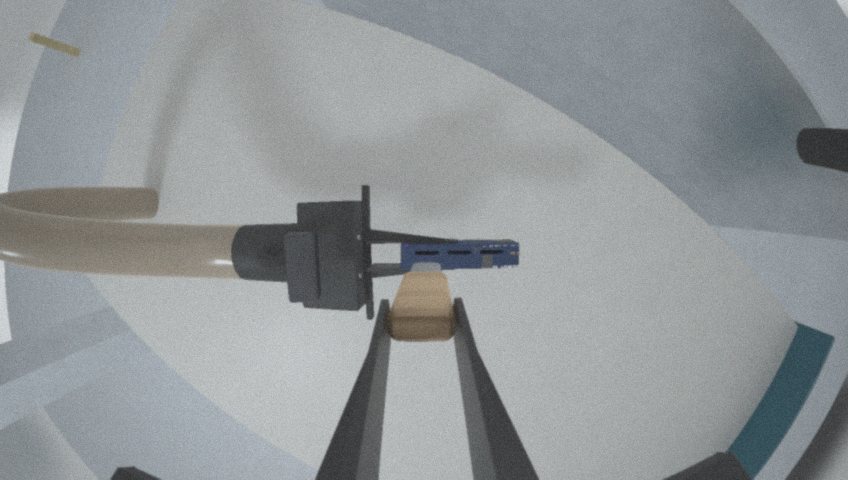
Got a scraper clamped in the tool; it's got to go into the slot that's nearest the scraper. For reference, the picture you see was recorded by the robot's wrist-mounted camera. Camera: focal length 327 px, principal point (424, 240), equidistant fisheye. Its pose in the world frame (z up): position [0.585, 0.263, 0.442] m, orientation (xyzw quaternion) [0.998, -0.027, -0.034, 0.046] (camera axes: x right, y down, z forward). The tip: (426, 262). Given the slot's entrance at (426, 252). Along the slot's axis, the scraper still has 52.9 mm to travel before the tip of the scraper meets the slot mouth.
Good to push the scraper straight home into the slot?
Yes. It's lined up and straight, so slide it straight in.
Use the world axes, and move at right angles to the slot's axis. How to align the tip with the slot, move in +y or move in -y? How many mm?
0.7 mm -y
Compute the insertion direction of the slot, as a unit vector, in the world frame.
[-0.04, 0.01, -1.00]
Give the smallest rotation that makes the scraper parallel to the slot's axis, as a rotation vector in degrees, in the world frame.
[0, 0, 0]
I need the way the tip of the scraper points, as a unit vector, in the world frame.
[-0.04, 0.02, -1.00]
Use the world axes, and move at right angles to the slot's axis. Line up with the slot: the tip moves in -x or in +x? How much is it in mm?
0.6 mm -x
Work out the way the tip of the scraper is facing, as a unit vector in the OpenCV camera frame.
[0.02, -0.11, 0.99]
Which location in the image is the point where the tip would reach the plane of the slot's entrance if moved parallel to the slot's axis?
(427, 252)
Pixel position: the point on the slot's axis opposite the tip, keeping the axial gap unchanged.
(425, 263)
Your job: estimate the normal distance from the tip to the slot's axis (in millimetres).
0.9
